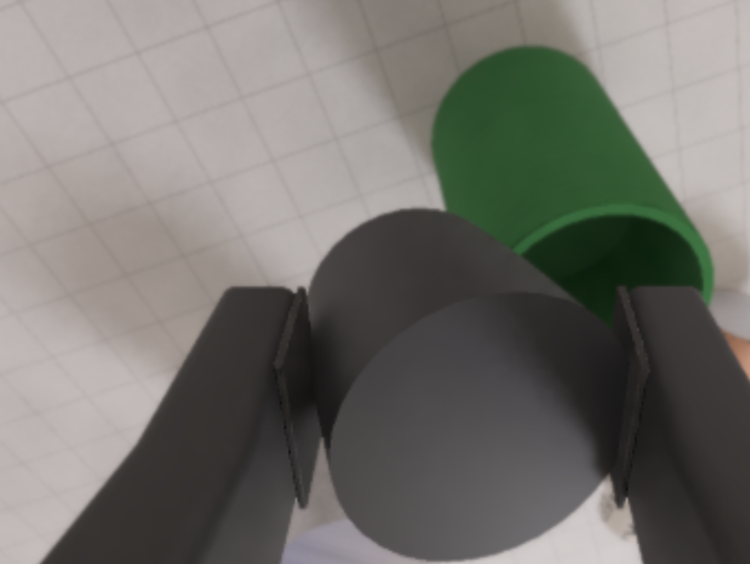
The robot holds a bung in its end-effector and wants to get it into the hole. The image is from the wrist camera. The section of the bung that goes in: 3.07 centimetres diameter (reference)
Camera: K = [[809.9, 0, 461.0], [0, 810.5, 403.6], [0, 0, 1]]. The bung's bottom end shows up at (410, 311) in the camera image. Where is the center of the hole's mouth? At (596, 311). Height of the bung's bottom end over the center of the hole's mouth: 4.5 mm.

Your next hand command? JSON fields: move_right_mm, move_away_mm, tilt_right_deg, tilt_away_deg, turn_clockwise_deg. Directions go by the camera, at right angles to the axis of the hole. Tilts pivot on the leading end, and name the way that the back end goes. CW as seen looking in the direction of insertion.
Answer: {"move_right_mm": 24.1, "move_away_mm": 13.2, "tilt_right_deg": -13, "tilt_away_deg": 7, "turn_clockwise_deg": 0}

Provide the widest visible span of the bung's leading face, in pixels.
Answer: 212

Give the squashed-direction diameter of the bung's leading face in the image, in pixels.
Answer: 185

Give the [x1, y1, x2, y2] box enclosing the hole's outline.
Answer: [488, 214, 702, 391]

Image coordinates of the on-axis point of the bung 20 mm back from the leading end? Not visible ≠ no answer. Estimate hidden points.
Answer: (458, 389)

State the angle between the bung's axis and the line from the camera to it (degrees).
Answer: 30

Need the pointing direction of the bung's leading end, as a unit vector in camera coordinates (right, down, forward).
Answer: [-0.31, -0.52, 0.79]

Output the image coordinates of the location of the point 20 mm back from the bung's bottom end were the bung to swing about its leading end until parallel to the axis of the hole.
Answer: (428, 417)

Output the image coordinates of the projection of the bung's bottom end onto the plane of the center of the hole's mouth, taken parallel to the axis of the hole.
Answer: (407, 291)
